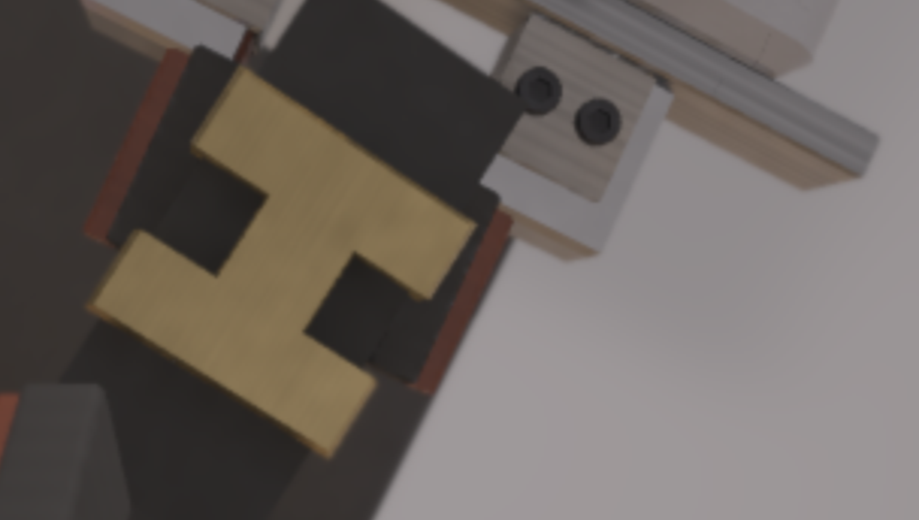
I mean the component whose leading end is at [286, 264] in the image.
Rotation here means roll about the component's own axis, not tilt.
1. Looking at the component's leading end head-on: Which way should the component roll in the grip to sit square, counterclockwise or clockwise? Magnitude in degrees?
8° counterclockwise
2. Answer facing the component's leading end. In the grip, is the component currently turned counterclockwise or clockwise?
Clockwise
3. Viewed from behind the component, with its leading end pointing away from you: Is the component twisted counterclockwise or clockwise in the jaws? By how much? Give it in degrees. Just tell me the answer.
8° counterclockwise
